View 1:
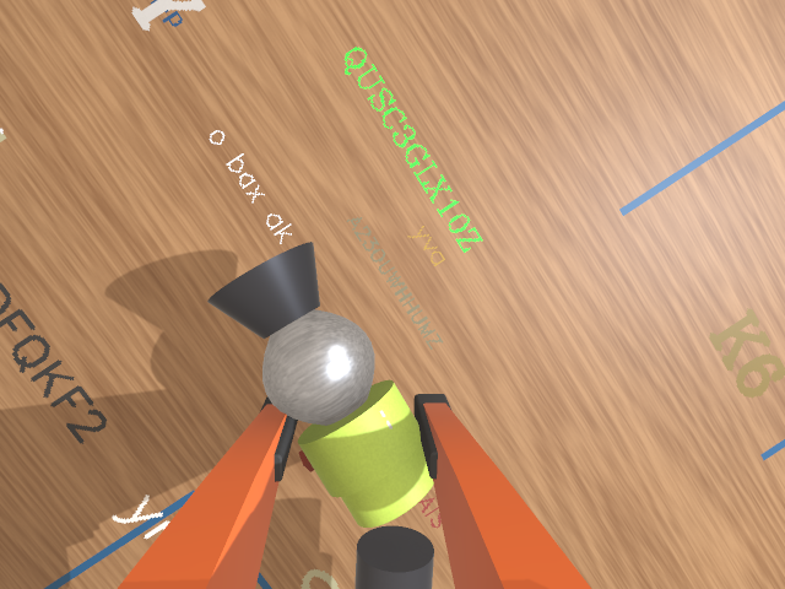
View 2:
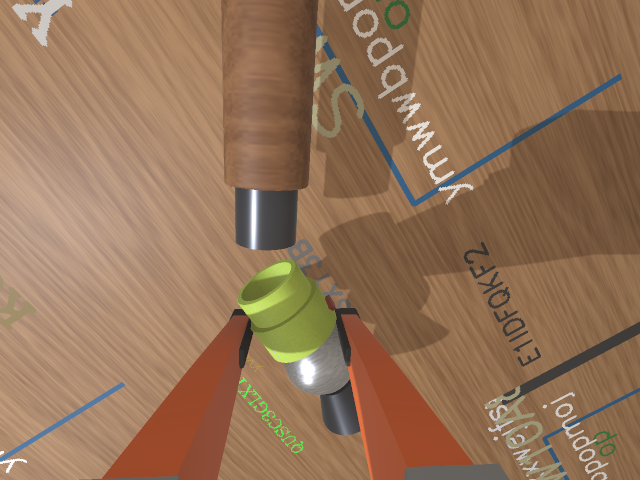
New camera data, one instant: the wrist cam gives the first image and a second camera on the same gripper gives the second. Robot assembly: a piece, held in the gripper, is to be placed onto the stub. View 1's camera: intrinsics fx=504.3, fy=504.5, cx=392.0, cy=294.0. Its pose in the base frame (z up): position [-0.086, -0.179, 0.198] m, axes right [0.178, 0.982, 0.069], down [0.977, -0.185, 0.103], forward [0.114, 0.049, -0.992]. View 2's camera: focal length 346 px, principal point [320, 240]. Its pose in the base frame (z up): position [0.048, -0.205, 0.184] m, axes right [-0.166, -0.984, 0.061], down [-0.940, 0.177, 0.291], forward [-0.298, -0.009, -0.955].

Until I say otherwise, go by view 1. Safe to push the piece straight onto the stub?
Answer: No. Swing the piece's back end 34° to the right, pivoting on its leading end. Then slide it straight on.

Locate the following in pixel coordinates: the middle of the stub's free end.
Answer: [395, 547]

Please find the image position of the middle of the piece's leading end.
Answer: [397, 494]

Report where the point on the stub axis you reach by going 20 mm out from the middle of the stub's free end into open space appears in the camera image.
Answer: [398, 486]

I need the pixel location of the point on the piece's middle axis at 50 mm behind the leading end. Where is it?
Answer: [313, 356]

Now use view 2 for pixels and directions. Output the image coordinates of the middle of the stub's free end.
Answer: [266, 240]

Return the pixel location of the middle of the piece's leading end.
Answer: [266, 280]

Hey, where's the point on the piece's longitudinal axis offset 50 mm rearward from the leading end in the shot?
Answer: [324, 360]

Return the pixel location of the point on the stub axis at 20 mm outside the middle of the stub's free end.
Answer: [265, 286]

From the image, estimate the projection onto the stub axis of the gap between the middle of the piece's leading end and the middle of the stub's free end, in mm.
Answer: 17.4 mm

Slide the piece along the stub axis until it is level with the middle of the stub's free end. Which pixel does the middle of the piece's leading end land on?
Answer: [267, 241]

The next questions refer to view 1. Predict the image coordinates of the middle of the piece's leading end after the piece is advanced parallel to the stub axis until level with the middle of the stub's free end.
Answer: [394, 548]
